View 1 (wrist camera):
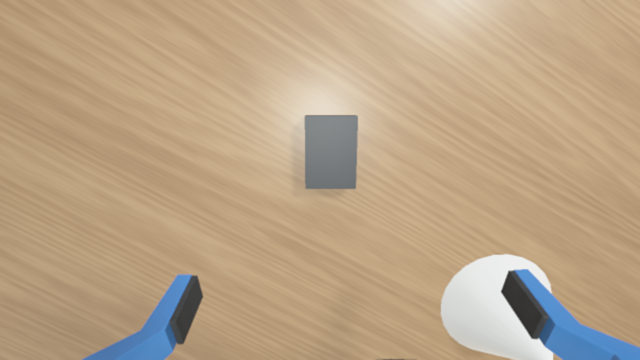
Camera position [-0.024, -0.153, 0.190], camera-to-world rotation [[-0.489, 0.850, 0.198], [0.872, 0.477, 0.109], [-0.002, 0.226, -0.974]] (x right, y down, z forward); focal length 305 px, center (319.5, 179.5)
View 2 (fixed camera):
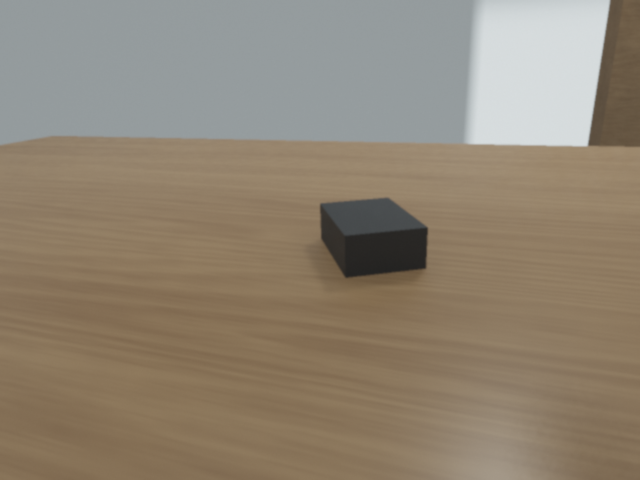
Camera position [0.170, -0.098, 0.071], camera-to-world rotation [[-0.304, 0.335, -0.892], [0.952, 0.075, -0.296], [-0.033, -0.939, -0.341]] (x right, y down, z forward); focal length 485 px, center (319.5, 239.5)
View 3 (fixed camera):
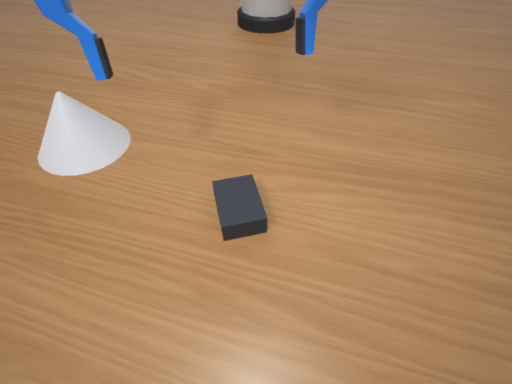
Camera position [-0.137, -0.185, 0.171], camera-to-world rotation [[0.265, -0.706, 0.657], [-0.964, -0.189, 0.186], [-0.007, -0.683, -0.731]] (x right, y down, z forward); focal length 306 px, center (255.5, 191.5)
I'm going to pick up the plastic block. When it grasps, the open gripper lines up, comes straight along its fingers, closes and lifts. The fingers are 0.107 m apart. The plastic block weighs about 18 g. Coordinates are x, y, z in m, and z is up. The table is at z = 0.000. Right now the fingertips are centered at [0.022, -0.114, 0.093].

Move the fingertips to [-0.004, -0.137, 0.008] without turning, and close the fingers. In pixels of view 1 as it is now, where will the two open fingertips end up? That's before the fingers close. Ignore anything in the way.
[237, 154] and [416, 151]

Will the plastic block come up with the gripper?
Yes.

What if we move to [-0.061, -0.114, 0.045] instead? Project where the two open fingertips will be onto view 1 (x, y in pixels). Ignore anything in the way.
[317, 81] and [553, 77]

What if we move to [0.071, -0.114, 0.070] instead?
[177, 337] and [409, 334]

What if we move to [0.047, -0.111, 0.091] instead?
[184, 337] and [467, 332]

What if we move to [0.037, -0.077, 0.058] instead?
[285, 300] and [503, 297]

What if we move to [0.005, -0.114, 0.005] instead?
[266, 184] and [437, 181]

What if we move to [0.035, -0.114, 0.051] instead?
[223, 257] and [437, 253]

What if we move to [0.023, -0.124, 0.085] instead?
[184, 261] and [468, 257]

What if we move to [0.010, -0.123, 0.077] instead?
[208, 226] and [480, 222]
